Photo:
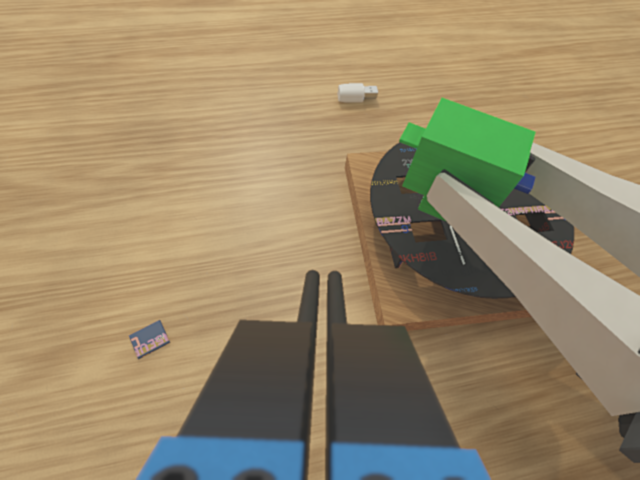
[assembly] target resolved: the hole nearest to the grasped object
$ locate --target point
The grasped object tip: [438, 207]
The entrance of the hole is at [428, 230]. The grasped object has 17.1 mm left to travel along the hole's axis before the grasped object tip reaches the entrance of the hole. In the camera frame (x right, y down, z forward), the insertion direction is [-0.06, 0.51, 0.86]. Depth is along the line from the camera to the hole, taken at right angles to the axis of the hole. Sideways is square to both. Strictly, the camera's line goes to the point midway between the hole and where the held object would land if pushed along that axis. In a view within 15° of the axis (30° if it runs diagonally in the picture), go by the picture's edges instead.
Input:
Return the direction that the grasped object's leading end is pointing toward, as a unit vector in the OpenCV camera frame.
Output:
[-0.06, 0.51, 0.86]

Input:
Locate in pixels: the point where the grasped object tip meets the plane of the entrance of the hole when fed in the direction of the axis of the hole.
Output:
[428, 224]

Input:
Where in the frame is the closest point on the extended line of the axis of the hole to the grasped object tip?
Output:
[438, 213]

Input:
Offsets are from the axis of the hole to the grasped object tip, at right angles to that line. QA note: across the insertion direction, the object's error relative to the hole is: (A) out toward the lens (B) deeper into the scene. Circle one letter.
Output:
B

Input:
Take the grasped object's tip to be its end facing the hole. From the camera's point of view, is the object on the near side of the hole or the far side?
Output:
The far side.

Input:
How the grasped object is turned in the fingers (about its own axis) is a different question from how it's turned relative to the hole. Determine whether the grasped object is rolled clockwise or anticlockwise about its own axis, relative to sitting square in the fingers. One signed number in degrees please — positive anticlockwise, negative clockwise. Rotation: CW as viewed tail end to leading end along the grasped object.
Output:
+18

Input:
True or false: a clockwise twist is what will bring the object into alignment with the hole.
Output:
False

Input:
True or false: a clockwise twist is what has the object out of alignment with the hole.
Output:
True

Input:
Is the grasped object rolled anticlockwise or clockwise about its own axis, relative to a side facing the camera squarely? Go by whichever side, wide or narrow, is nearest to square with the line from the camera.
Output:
anticlockwise
